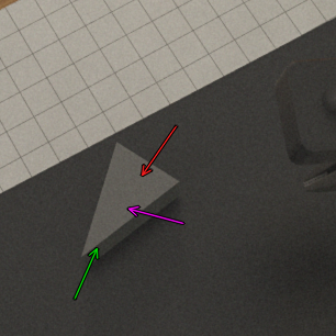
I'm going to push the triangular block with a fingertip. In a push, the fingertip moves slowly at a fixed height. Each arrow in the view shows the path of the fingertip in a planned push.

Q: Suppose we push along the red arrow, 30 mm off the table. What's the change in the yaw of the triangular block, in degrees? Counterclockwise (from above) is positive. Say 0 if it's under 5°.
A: 0
